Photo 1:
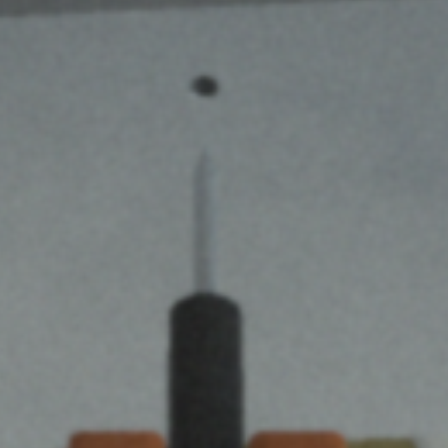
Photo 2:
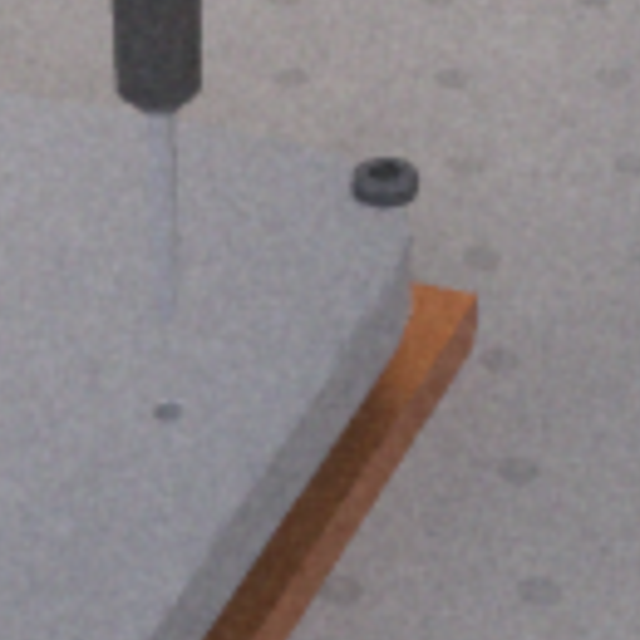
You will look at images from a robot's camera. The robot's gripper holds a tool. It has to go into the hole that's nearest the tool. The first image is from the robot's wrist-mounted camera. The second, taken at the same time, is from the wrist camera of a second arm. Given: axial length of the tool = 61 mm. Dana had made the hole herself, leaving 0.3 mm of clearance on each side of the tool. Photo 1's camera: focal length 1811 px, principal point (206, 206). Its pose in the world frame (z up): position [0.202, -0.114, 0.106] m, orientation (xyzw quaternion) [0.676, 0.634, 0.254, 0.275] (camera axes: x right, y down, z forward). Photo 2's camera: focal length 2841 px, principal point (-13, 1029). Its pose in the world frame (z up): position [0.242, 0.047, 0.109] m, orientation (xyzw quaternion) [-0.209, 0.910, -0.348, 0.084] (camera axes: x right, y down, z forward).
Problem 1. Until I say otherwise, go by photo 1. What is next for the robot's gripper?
It's lined up and straight, so guide it straight in.
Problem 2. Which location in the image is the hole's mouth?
(203, 87)
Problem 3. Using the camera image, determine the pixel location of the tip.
(204, 147)
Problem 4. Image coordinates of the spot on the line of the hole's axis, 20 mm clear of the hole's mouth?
(203, 252)
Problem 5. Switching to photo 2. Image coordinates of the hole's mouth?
(170, 409)
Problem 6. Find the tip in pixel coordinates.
(167, 323)
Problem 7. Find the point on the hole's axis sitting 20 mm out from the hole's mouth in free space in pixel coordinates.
(163, 174)
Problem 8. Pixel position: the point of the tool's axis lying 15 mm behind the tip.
(161, 141)
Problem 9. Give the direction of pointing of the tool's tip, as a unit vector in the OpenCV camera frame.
[0.08, 0.69, 0.72]
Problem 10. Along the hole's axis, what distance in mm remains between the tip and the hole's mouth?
7.7 mm
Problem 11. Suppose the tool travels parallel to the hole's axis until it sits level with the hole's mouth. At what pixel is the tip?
(170, 410)
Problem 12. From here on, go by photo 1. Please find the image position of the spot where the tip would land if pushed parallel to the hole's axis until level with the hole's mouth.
(204, 87)
